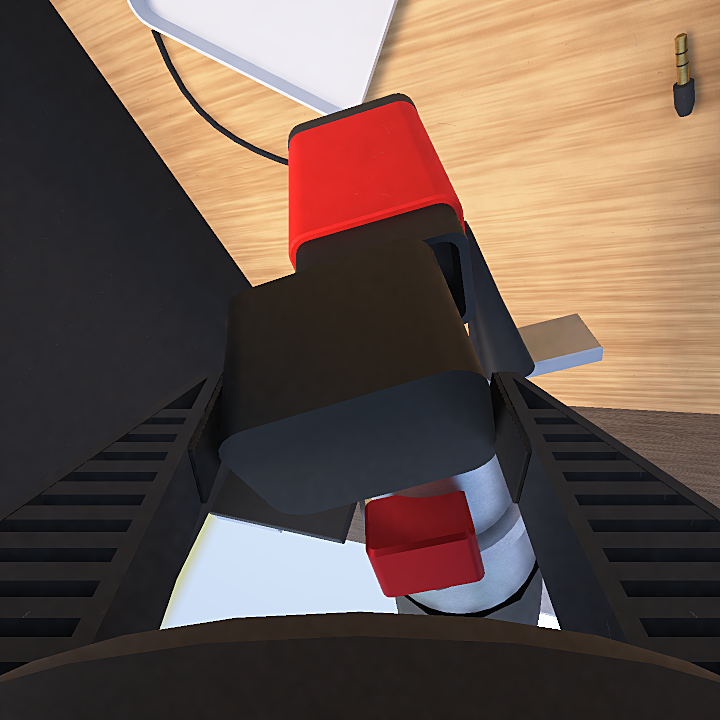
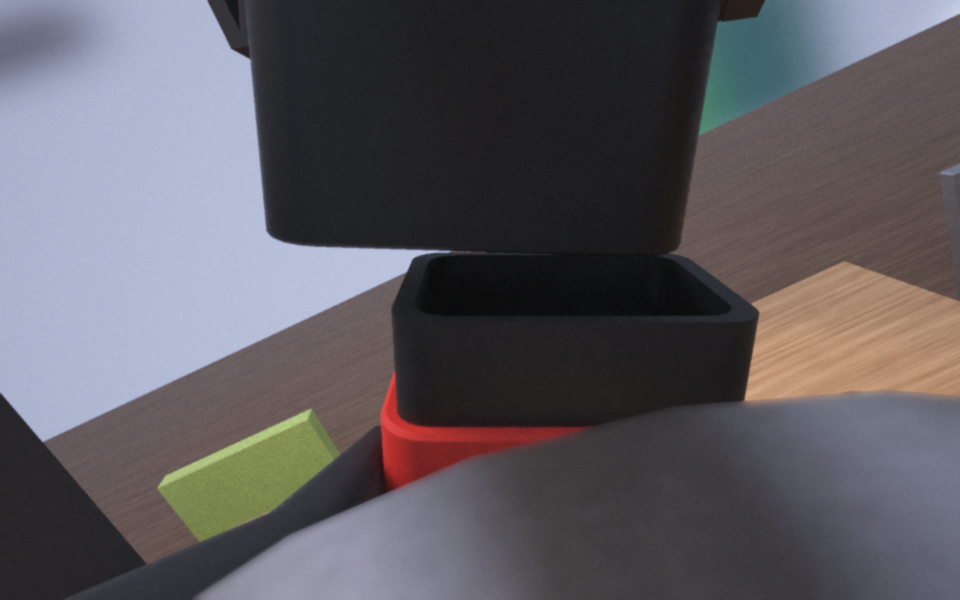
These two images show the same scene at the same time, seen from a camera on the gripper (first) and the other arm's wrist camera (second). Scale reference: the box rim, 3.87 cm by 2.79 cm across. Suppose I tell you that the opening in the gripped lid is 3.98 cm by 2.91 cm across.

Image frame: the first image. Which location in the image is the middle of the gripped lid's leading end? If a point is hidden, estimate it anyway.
[344, 321]
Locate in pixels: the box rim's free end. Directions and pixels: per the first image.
[390, 300]
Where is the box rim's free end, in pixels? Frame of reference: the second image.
[561, 280]
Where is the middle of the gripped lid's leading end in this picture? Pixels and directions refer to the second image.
[474, 216]
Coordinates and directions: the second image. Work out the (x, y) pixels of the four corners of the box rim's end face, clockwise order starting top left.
[415, 252], [681, 252], [775, 321], [385, 321]
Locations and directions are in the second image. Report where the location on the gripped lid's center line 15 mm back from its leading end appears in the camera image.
[478, 87]
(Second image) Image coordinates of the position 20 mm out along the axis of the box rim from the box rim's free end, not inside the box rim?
[569, 107]
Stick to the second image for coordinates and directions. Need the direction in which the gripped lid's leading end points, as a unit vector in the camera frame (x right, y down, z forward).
[-0.04, 0.94, 0.35]
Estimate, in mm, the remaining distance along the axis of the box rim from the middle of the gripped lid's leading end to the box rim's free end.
7.2 mm
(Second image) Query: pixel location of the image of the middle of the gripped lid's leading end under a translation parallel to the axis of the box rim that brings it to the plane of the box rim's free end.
[474, 271]
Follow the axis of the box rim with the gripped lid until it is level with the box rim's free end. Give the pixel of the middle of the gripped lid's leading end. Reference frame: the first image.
[342, 300]
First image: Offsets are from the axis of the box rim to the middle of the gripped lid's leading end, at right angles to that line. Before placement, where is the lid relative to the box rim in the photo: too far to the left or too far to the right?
It's too far to the left.
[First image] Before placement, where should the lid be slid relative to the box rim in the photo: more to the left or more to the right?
It should be slid more to the right.
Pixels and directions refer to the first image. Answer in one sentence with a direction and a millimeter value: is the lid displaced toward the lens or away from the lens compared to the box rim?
It is displaced 2.7 mm toward the lens.
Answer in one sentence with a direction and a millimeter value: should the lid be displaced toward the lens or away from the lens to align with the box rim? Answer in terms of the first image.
It should be displaced 2.7 mm away from the lens.
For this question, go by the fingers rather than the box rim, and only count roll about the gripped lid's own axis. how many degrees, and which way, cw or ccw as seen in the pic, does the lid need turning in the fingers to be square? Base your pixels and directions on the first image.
16° cw
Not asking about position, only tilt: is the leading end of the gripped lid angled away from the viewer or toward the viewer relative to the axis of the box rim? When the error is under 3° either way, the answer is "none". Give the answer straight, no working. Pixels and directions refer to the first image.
none
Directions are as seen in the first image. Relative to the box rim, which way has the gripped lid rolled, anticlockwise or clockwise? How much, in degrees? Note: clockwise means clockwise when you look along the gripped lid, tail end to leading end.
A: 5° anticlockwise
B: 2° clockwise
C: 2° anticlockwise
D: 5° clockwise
C
